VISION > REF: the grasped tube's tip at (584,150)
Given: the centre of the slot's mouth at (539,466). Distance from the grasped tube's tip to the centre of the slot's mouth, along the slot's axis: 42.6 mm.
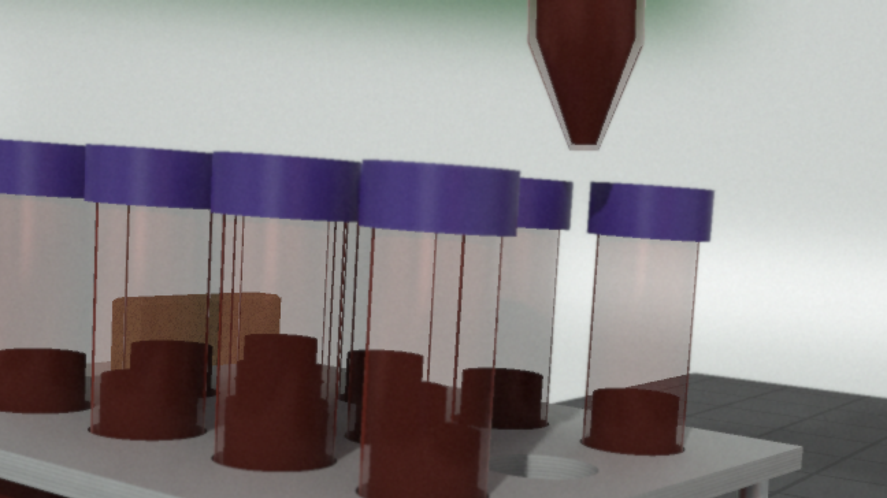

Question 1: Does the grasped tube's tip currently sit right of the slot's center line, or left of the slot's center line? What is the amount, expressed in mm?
right, 3 mm

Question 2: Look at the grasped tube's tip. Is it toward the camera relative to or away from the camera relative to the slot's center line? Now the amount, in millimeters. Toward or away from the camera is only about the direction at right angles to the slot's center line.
away, 1 mm

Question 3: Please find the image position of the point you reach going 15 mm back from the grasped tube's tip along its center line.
(585,34)

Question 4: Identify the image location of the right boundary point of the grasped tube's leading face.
(598,150)

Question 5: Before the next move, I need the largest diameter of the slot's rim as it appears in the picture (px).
118 px

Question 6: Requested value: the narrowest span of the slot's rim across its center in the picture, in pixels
24 px

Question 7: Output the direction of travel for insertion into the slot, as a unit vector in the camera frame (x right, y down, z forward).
[-0.07, 0.99, 0.12]

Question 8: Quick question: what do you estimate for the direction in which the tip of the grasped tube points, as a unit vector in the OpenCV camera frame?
[-0.01, 0.99, 0.14]

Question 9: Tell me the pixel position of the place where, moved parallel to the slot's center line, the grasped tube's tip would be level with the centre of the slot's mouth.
(561,466)
